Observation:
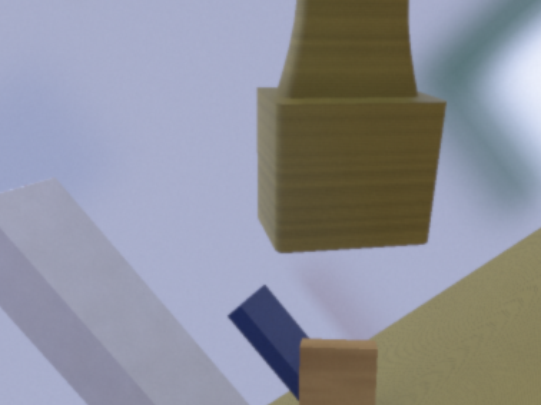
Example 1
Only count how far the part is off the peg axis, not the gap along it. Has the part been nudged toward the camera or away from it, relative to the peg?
Toward it
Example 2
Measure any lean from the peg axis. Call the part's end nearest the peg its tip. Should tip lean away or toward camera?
toward
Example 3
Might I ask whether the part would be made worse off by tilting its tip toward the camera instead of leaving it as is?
No
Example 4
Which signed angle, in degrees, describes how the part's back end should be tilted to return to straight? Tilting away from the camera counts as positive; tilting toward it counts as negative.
+17°
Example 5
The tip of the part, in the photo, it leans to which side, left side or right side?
left
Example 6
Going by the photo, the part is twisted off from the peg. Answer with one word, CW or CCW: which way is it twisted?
CCW
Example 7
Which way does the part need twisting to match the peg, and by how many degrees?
Clockwise, 17°
